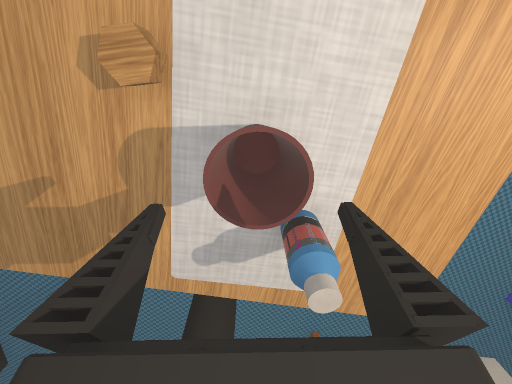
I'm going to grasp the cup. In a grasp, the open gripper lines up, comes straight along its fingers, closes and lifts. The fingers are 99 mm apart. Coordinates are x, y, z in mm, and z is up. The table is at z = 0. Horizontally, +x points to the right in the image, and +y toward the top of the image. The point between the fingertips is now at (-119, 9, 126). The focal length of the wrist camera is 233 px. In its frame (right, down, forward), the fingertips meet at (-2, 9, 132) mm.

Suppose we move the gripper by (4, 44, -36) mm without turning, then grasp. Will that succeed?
No.

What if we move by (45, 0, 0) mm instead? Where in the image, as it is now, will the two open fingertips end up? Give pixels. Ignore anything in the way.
(243, 207) and (416, 206)

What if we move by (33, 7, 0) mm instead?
(221, 196) and (398, 195)

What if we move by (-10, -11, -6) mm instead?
(154, 219) and (317, 218)

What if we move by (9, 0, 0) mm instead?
(180, 208) and (354, 206)

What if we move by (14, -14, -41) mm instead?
(204, 198) and (335, 197)

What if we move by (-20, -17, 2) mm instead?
(134, 235) and (302, 233)

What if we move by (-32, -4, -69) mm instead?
(154, 174) and (272, 173)

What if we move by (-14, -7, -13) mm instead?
(151, 209) and (308, 207)
